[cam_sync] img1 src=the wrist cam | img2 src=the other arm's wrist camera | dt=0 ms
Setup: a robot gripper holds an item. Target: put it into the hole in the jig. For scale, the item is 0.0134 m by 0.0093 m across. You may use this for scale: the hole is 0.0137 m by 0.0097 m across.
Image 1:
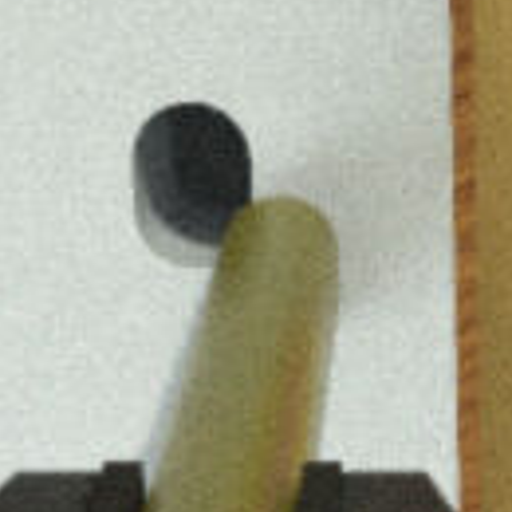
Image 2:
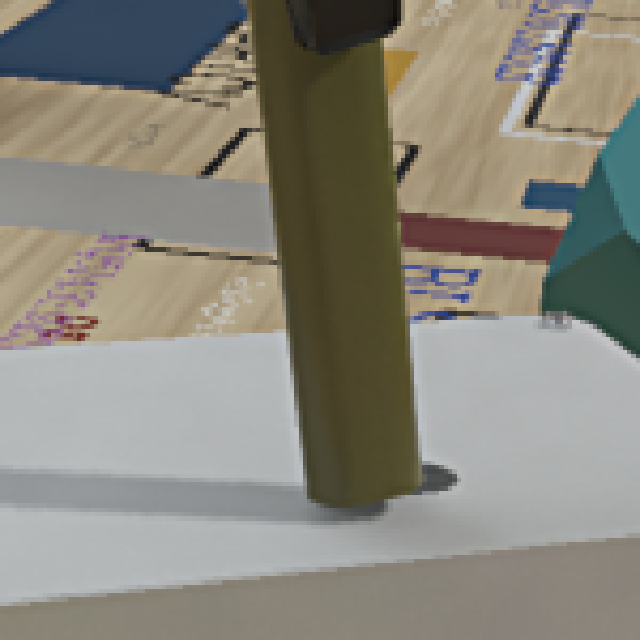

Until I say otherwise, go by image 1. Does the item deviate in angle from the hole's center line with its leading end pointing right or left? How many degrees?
right, 1°
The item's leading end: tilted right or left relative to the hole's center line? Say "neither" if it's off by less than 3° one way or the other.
neither
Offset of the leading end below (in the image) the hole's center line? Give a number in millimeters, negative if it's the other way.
6.9
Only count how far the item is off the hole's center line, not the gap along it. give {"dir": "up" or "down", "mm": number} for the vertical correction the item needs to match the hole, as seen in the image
{"dir": "up", "mm": 6.9}
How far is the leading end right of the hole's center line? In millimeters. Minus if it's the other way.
7.2
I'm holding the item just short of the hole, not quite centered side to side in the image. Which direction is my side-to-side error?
Rightward.
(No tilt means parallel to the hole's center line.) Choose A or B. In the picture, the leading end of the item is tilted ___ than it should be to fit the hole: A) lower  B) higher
B
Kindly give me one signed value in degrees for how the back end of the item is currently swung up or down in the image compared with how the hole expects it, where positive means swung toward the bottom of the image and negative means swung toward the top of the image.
+7°
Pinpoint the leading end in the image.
[281, 275]
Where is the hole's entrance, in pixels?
[192, 185]
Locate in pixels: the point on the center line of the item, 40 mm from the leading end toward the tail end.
[241, 470]
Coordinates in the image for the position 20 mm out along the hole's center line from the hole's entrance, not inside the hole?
[167, 227]
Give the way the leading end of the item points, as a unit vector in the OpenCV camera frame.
[0.00, -0.35, 0.94]
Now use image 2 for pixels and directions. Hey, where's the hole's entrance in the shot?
[400, 478]
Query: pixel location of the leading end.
[364, 486]
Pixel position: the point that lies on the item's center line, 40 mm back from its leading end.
[326, 129]
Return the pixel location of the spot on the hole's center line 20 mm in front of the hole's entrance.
[407, 312]
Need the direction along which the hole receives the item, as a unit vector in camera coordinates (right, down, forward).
[-0.08, 0.87, 0.48]
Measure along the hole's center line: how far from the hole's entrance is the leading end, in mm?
2.6 mm
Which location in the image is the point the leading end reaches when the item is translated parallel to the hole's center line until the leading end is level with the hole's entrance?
[364, 507]
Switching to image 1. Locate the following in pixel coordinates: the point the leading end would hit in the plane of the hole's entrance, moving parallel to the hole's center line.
[283, 269]
